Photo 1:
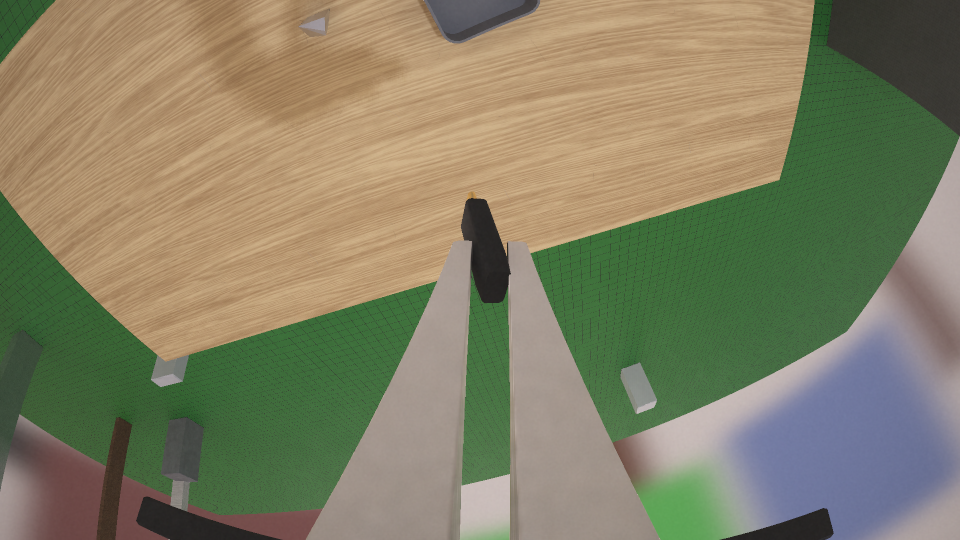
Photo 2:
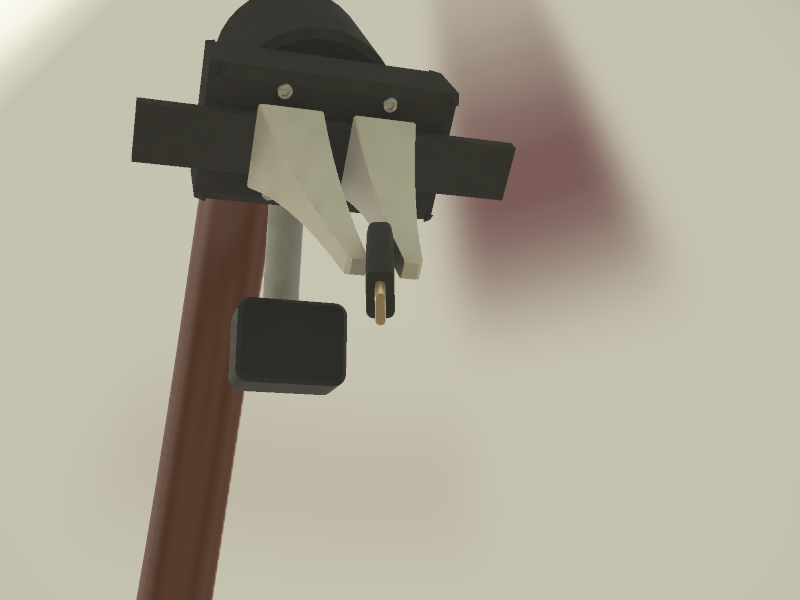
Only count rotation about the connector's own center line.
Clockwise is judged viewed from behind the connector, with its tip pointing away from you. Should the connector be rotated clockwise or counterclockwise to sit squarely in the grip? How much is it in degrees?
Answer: counterclockwise, 11°
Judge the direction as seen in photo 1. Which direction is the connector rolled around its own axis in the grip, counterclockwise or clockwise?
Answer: clockwise
